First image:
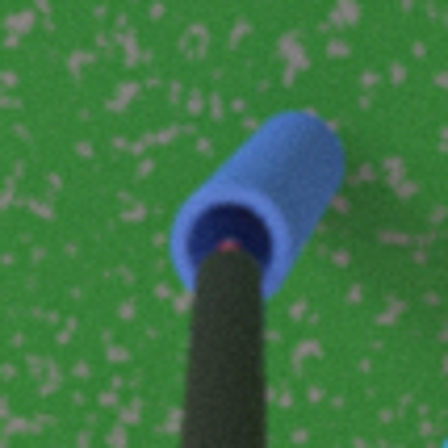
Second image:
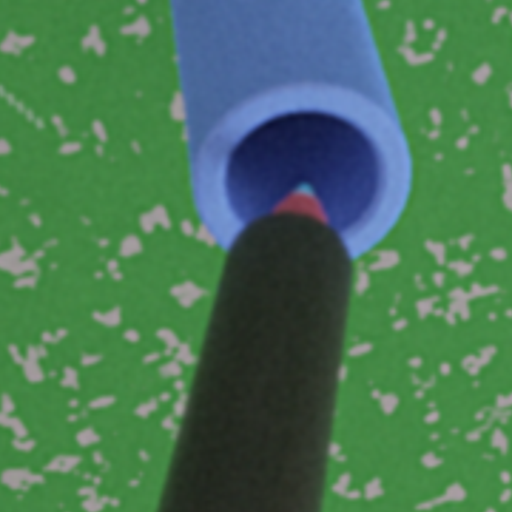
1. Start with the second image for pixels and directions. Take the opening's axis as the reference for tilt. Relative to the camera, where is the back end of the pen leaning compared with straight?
Toward the camera
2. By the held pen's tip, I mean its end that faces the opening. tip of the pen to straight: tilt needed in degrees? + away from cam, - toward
-8°
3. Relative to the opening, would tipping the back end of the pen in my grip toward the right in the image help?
Yes
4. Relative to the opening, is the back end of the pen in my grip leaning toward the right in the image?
No
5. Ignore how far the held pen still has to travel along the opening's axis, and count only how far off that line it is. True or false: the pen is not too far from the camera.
False
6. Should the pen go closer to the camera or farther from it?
Closer
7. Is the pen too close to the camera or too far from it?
Too far
